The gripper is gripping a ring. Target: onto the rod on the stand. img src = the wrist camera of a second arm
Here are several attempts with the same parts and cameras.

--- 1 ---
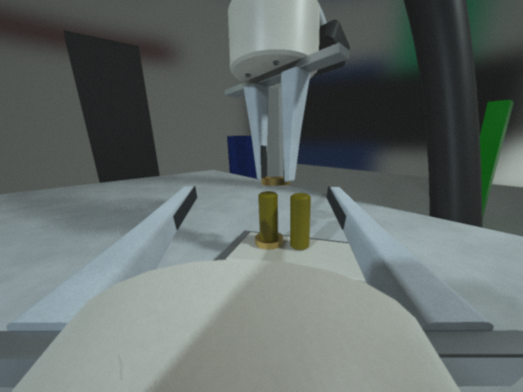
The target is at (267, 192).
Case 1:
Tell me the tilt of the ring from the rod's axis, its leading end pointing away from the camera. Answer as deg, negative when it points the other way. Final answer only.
-6

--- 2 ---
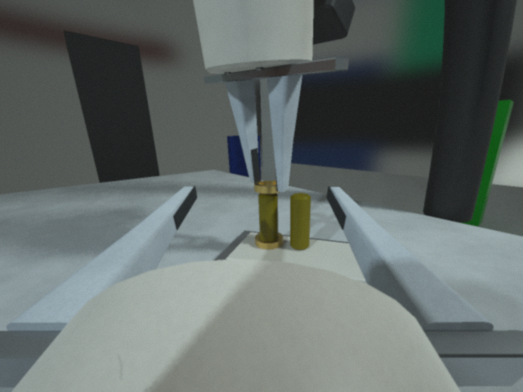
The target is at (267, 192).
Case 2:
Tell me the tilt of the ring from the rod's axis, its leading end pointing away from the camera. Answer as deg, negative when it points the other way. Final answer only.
0

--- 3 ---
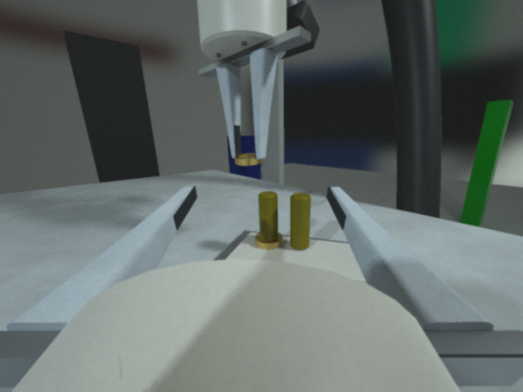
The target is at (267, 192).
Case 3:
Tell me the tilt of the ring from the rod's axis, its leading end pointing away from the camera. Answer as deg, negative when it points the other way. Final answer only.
7

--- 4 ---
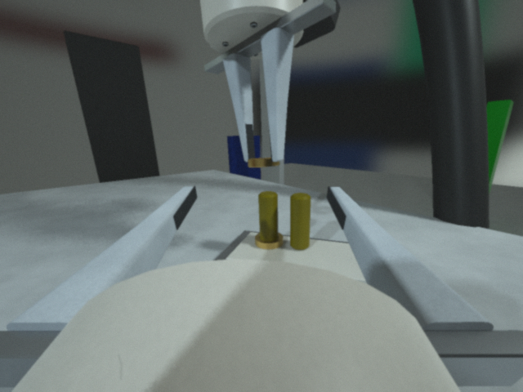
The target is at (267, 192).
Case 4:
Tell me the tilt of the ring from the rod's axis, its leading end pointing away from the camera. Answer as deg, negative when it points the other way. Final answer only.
-3
